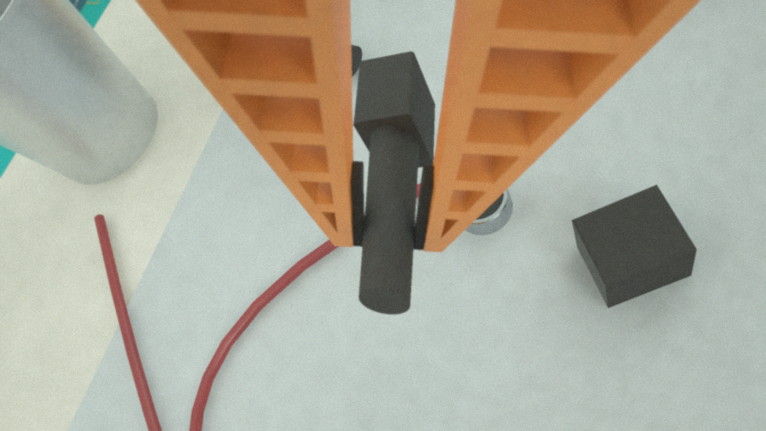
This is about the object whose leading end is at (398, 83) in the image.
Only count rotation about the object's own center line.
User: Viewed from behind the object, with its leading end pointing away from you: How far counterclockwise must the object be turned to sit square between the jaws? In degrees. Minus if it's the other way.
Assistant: -20

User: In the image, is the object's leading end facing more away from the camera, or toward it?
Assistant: away
